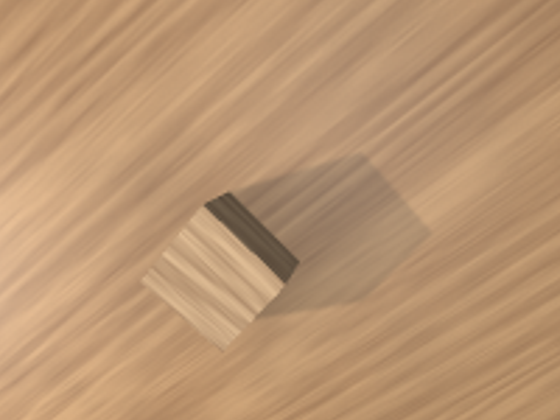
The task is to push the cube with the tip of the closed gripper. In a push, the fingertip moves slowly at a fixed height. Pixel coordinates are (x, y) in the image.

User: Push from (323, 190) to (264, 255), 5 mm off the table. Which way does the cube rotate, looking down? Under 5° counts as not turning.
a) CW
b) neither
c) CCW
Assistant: a
